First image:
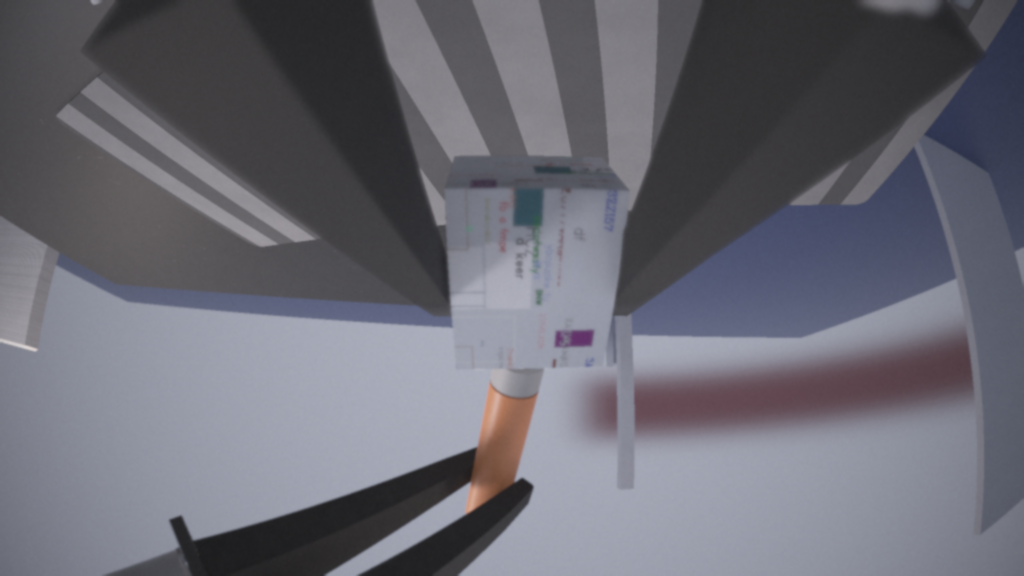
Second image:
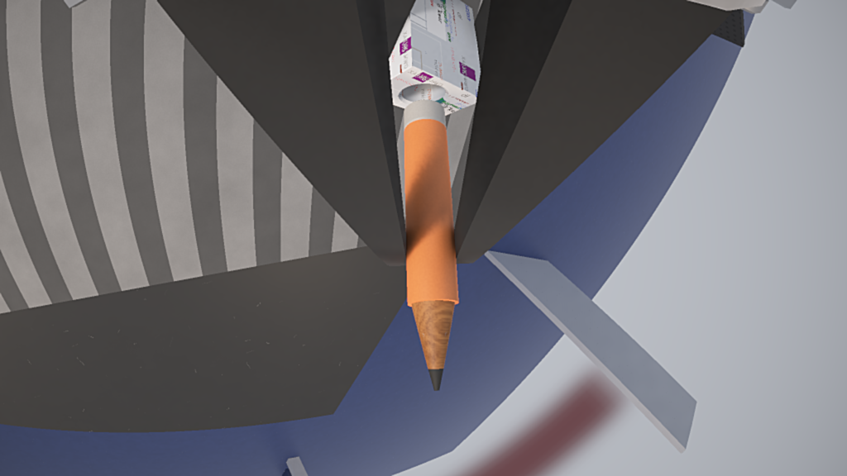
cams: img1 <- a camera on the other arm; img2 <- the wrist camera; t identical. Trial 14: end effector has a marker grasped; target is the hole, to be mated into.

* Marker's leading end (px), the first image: x=520, y=357
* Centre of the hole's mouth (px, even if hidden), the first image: x=522, y=338
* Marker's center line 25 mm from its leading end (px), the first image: x=508, y=413
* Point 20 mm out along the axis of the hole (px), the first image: x=520, y=381
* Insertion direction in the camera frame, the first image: [0.01, -0.85, -0.53]
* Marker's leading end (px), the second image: x=424, y=110
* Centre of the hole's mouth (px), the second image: x=423, y=95
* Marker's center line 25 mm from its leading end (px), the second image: x=426, y=158
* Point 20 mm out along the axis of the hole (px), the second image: x=425, y=135
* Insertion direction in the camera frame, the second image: [-0.04, -0.99, 0.09]
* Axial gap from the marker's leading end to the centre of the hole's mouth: 8.1 mm
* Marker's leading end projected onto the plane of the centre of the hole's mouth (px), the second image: x=423, y=95
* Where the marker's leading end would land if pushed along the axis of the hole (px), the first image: x=521, y=339

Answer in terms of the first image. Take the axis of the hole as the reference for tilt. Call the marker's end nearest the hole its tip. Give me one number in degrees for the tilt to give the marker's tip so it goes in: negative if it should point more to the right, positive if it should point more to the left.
+9°

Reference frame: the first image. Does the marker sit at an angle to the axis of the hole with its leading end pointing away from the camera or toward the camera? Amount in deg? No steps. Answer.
11° away

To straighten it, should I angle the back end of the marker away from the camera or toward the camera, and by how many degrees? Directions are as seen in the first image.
Away from the camera, 11 degrees

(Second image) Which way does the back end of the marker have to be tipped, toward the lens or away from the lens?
Away from the lens

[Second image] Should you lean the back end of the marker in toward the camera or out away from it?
away
